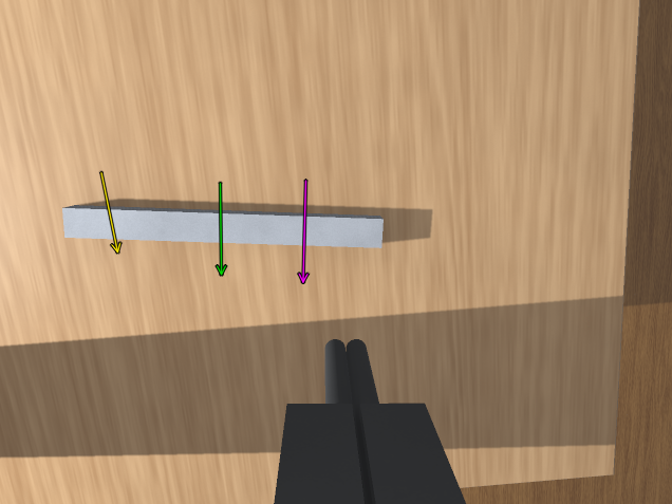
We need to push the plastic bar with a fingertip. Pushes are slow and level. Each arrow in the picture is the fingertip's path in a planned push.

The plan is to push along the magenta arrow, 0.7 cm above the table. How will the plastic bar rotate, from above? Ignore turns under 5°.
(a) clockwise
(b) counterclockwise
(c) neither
a
